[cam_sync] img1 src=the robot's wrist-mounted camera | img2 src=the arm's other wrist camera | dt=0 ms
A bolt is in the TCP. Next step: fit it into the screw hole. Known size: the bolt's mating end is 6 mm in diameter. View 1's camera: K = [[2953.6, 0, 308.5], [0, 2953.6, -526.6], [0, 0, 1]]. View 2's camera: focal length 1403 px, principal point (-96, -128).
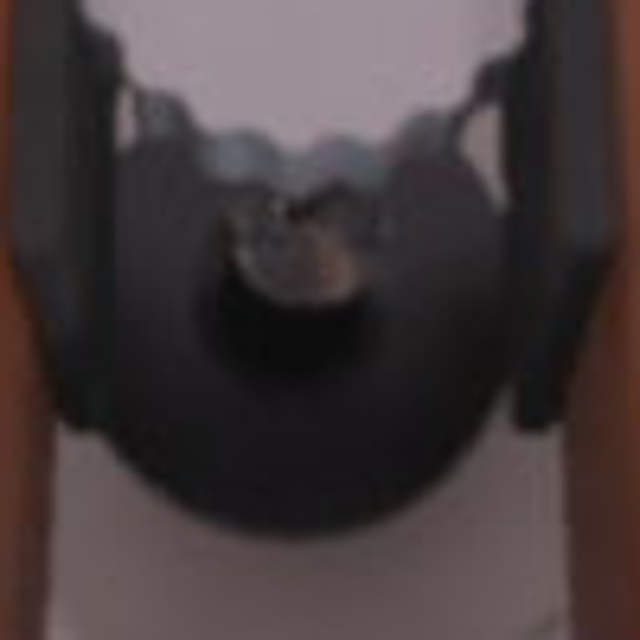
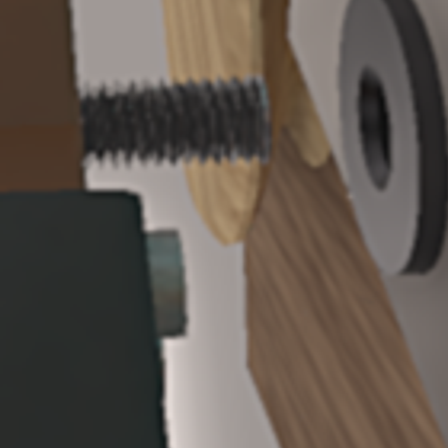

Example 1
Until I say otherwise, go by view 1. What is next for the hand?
Move the bolt 0.6 mm left and 0.6 mm down in the image. Then push it straight in.
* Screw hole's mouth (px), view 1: (292, 294)
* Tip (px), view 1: (310, 231)
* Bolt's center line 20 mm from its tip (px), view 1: (310, 61)
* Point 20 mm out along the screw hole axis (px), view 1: (304, 150)
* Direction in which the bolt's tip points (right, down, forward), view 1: [0.00, 0.50, 0.86]
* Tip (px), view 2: (264, 118)
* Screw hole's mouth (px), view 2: (374, 126)
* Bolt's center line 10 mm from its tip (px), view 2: (111, 124)
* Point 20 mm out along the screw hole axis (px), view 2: (68, 138)
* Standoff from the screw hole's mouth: 7.1 mm
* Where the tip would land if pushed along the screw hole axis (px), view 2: (374, 114)
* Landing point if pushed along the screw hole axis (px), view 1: (306, 278)

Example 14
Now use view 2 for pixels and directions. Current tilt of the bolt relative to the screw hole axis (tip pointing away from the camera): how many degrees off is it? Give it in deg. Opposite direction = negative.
-2

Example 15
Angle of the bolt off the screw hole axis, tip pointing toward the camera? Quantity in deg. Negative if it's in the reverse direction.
2
